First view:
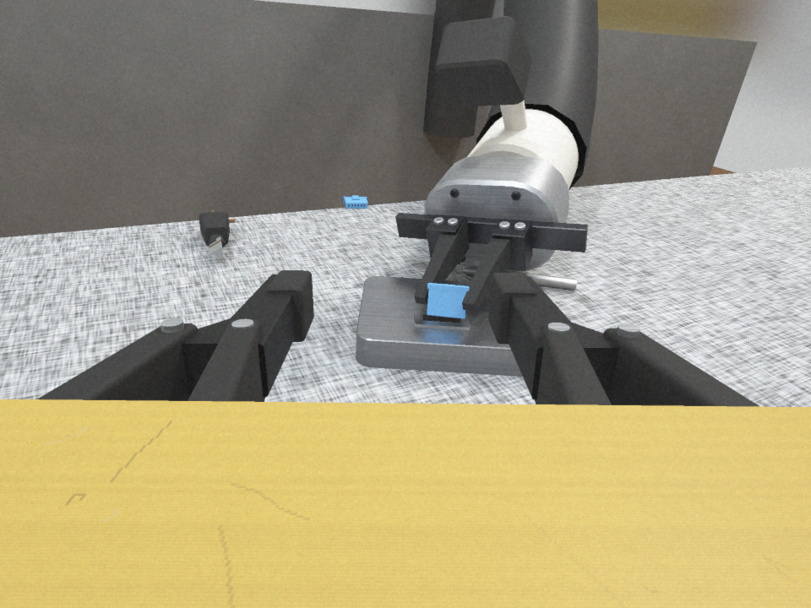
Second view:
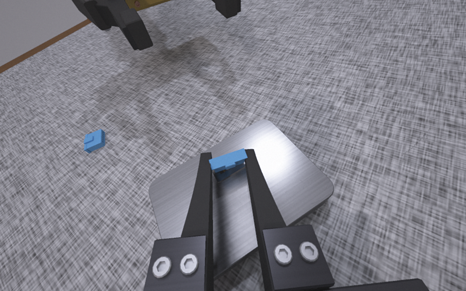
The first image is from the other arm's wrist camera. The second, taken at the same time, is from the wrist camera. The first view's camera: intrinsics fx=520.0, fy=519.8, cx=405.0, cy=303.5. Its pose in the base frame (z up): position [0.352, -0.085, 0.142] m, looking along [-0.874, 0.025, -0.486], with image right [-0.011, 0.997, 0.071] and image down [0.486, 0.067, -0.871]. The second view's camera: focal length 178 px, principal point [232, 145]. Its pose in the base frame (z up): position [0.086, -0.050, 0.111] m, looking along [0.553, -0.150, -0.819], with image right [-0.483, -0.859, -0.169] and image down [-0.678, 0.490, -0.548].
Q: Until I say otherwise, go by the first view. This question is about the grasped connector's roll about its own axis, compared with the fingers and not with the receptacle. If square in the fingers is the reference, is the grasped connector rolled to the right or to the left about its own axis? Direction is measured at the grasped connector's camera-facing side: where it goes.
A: right

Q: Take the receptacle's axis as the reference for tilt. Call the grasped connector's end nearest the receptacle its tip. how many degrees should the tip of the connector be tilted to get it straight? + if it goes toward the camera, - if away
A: -20°

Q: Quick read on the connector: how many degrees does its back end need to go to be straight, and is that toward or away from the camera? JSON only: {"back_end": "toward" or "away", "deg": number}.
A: {"back_end": "toward", "deg": 20}
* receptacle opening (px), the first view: [441, 318]

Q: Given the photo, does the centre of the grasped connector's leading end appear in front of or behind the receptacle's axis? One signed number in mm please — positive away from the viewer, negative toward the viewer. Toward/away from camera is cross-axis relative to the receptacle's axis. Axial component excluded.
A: 0.3
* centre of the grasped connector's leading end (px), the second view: [228, 163]

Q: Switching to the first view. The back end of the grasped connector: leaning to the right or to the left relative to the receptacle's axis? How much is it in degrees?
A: 2 deg left

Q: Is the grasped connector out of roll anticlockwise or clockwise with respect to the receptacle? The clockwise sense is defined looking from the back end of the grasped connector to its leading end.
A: clockwise
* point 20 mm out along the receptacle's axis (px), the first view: [446, 281]
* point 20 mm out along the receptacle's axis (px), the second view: [224, 145]
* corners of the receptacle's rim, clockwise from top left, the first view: [422, 314], [460, 317], [461, 322], [422, 320]
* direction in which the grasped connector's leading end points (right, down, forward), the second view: [-0.01, 0.28, 0.96]

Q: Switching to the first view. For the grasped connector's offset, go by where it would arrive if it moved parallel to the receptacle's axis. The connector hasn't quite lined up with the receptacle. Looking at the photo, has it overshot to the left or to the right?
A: It has overshot to the right.

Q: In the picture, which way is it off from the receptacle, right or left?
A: right
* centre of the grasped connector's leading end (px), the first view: [446, 316]
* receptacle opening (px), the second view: [231, 163]
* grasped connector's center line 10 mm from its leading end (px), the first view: [447, 295]
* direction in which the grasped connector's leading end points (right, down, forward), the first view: [-0.07, 0.99, 0.15]
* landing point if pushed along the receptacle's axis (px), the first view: [445, 318]
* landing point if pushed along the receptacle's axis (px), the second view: [229, 164]
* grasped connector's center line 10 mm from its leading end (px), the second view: [228, 160]

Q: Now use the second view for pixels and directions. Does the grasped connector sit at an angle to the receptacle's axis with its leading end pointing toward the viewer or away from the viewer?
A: away
